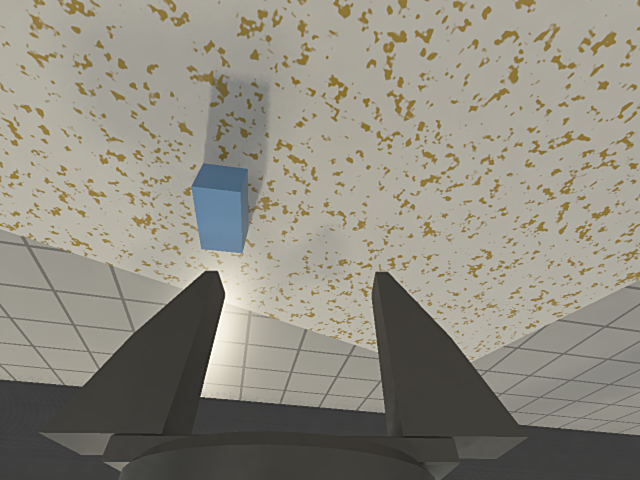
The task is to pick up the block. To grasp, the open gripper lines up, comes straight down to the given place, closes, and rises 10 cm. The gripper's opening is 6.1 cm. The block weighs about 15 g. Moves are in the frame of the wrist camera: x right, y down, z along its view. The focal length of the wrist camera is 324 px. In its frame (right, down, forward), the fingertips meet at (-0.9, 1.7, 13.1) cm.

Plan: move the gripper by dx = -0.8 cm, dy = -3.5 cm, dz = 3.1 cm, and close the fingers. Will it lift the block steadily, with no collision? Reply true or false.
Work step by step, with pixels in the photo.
Open fingertips: (223, 203) and (346, 203)
Their height above the table: 0.8 cm
Way in: a finger hits the block at (221, 227).
Answer: false
